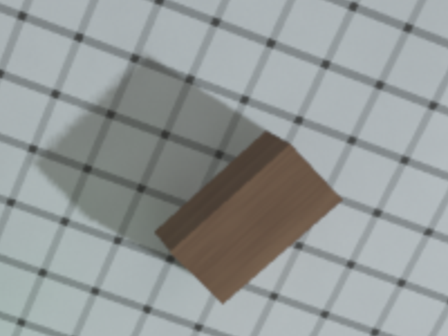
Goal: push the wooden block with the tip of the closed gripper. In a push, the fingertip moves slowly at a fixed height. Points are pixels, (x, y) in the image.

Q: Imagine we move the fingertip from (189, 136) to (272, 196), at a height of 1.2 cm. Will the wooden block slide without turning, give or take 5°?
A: No
